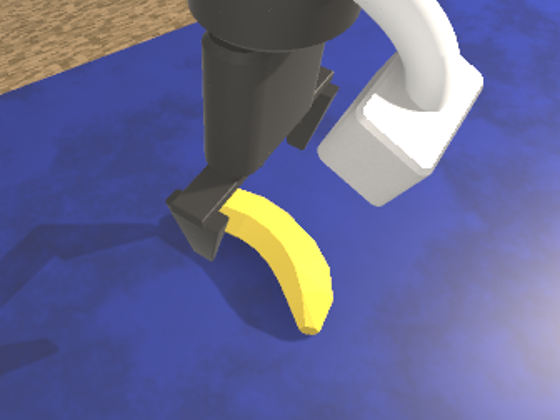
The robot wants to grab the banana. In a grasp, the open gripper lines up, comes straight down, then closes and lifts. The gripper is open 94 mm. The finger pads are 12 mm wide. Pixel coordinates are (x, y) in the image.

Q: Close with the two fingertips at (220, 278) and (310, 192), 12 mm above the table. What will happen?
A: It's held firmly, and lifts cleanly.
